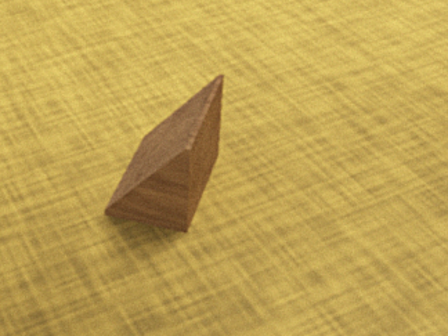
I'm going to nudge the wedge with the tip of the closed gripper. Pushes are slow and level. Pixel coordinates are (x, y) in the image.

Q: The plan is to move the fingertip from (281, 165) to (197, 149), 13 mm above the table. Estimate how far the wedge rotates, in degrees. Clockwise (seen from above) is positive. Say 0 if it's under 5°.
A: -26
